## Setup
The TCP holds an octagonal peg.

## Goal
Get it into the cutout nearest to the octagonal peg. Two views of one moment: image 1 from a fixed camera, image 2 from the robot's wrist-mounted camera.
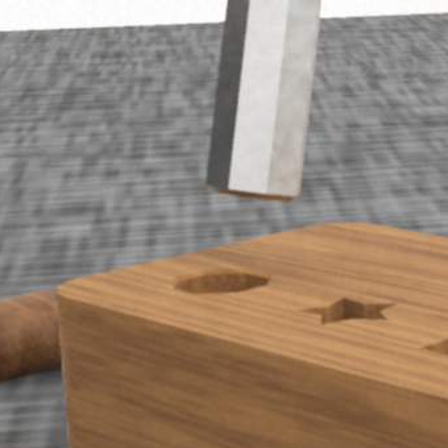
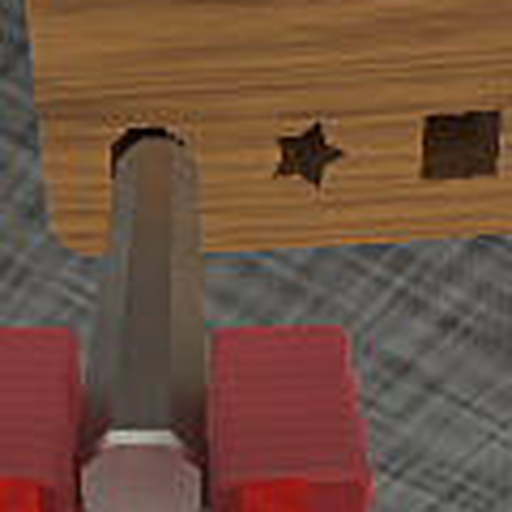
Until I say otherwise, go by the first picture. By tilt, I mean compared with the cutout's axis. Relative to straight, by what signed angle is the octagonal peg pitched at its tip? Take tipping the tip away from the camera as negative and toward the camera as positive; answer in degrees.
+8°
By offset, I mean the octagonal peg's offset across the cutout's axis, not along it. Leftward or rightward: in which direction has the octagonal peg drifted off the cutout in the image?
Rightward
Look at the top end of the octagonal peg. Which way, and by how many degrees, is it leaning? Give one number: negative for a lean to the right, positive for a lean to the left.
-10°
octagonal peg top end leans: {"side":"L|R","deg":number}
{"side":"R","deg":10}
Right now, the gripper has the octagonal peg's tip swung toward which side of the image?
Left
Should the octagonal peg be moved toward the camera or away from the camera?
toward the camera
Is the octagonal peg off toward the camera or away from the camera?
away from the camera
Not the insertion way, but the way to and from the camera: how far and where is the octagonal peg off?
1.2 mm too far from the camera
